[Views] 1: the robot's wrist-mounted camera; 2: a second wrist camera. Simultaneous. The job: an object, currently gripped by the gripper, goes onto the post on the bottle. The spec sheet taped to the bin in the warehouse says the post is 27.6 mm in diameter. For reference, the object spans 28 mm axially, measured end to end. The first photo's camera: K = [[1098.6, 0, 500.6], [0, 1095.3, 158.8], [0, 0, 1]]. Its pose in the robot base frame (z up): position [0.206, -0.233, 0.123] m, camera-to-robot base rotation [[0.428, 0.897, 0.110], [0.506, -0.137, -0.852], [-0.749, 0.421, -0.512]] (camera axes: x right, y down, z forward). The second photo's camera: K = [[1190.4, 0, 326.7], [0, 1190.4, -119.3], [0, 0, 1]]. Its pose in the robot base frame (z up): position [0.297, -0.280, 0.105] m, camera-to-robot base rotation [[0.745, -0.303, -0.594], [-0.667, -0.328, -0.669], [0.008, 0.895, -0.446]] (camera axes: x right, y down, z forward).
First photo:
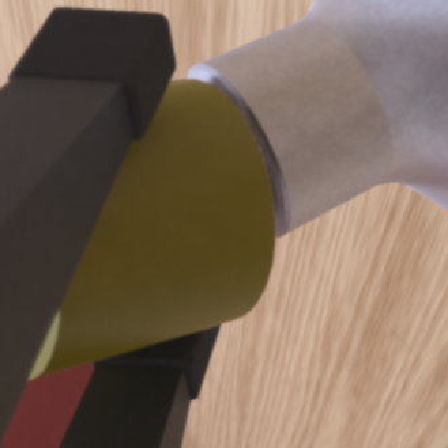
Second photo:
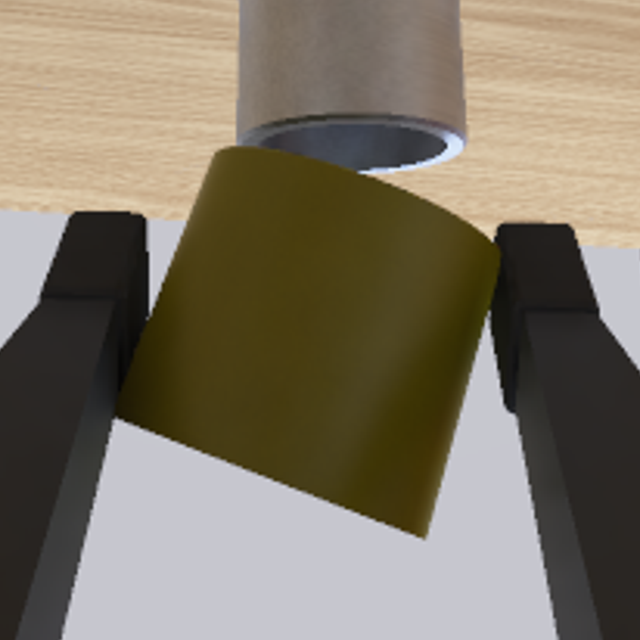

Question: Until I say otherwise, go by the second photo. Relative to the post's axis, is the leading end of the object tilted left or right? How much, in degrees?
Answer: right, 20°

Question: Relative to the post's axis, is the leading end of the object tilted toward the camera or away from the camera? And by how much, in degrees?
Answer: away, 1°

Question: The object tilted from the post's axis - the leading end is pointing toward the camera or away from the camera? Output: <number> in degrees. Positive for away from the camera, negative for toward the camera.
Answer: 1

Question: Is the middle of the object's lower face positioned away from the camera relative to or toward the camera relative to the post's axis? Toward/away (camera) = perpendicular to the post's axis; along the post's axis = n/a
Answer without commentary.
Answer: toward

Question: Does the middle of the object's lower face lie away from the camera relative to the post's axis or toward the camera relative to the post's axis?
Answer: toward

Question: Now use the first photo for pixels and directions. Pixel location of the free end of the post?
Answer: [233, 154]

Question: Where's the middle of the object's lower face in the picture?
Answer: [204, 200]

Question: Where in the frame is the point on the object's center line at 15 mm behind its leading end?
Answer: [101, 221]

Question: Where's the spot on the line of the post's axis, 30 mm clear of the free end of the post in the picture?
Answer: [31, 250]

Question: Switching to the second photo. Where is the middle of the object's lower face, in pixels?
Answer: [355, 208]

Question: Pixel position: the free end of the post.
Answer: [351, 149]

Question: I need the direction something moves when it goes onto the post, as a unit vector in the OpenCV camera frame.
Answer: [-0.01, -0.89, 0.45]

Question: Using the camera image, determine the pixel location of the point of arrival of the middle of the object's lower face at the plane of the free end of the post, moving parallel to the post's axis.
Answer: [354, 136]

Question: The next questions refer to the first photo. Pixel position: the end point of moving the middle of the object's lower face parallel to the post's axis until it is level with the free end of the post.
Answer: [255, 175]

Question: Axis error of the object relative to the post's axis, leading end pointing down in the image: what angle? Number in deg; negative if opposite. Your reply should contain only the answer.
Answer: 14

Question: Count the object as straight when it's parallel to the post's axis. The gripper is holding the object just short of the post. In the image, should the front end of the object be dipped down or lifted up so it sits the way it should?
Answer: up

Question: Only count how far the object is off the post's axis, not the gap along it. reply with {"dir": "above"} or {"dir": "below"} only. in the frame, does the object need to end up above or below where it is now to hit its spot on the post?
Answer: {"dir": "above"}
